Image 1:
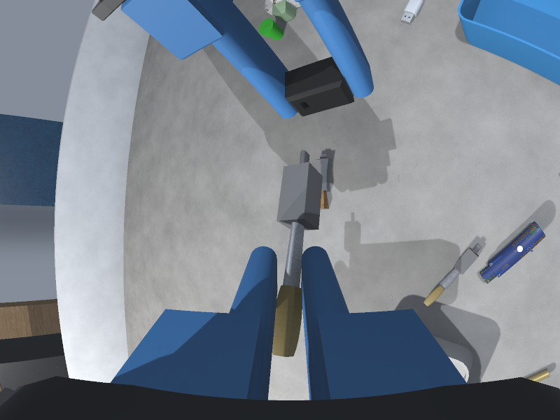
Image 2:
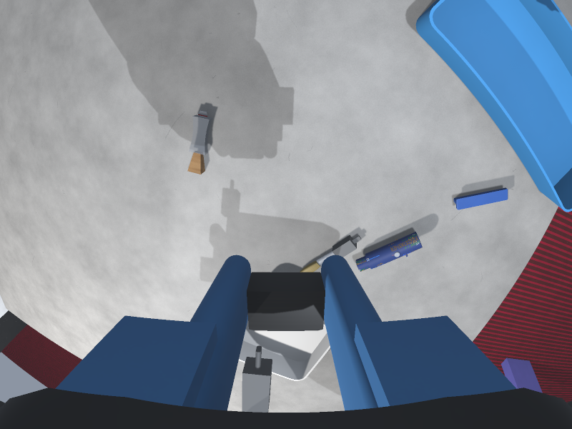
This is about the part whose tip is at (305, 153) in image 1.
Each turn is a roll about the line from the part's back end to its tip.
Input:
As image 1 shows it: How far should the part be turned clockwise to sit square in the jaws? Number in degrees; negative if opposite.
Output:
30
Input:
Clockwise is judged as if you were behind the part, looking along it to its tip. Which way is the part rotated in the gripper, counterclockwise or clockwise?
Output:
Counterclockwise
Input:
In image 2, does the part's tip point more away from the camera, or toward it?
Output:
Toward
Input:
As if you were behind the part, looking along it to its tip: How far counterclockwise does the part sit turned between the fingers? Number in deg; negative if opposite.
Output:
30
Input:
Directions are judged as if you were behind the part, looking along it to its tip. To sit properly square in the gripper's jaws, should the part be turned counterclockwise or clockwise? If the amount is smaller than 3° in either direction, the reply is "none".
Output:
Clockwise
